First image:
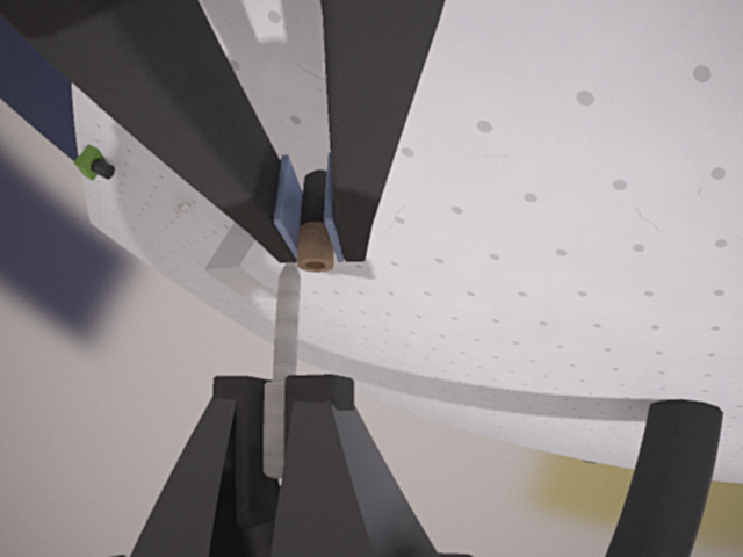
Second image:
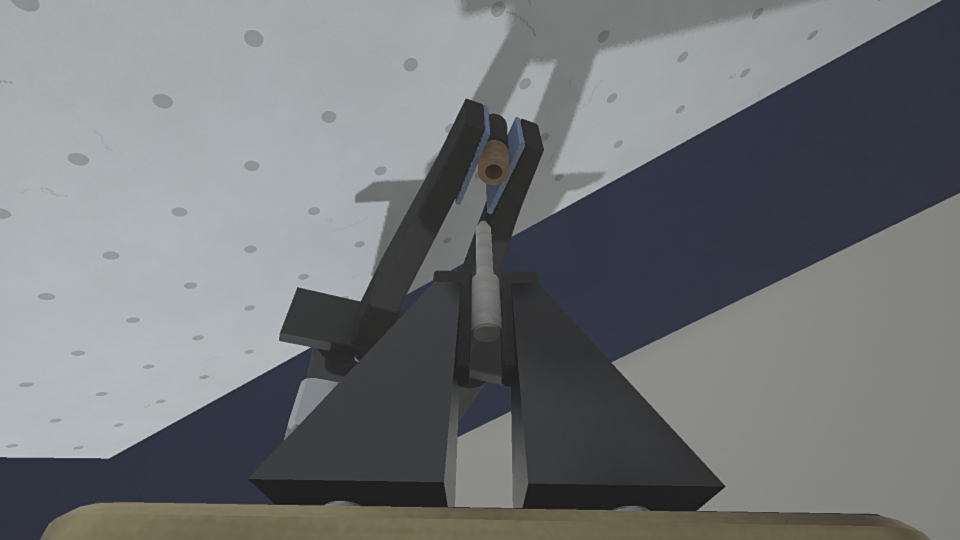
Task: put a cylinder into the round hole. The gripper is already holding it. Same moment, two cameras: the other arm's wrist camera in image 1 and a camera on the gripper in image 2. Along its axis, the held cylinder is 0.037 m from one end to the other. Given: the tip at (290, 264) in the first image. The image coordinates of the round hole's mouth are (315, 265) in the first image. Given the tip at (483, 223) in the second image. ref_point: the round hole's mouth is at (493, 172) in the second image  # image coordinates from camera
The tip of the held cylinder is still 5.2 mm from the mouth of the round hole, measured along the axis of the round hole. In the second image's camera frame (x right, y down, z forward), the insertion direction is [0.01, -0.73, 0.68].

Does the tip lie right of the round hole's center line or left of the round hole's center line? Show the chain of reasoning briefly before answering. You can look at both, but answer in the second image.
Tip at (483, 223), round hole at (493, 172)
Gap along the axis ≈ 5.2 mm
Pushed straight in, it lands at (483, 211)
Its miss has a component of 10.4 px left
Scale that way ≈ 3.77 px/mm
Offset = 10.4 / 3.77 = 2.8 mm
Final answer: Left
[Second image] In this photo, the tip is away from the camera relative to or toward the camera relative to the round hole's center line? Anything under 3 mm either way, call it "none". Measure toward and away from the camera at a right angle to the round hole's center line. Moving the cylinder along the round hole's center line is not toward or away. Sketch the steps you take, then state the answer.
The second image: tip at (483, 223), round hole at (493, 172)
The first image: tip at (290, 264), round hole at (315, 265)
Let g be the gap along the axis, d the offset away from the second image's camera, and s the offset to the right in the second image
s ≈ -2.7 mm
In the second image it looks 13.5 mm out along the axis: 0.57 g + 0.82 d + 0.02 s = 13.5
In the first image it looks 0.0 mm out along the axis: 0.92 g - 0.33 d + 0.2 s = 0.0
Solving: g = 5.2 mm, d = 12.9 mm
Final answer: Away
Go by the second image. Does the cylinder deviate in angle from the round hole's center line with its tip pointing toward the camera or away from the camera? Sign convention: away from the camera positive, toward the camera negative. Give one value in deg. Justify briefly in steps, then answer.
Tip at (483, 223)
30 mm back along its center line: (486, 309)
If it were straight, that would be at (481, 313)
The difference has a component of 3.1 px toward the camera
At about 2.78 px/mm, that's 3.1 / 2.78 = 1.1 mm
Its back end leans asin(1.1 / 30) = 2° that way, so its tip points away from the camera
Final answer: 2
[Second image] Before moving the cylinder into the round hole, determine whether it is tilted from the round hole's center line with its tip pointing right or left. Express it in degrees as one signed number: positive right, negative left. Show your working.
Tip at (483, 223)
30 mm back along its center line: (486, 309)
If it were straight, that would be at (481, 313)
The difference has a component of 4.3 px right
At about 4.51 px/mm, that's 4.3 / 4.51 = 1.0 mm
Its back end leans asin(1.0 / 30) = 2° that way, so its tip points left
Final answer: -2
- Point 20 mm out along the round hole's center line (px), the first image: (312, 358)
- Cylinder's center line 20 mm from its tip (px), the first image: (284, 377)
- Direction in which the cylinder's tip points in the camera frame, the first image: [0.00, -0.95, 0.31]
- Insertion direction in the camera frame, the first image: [-0.01, -0.94, 0.35]
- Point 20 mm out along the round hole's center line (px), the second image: (494, 224)
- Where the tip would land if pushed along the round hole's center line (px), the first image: (292, 238)
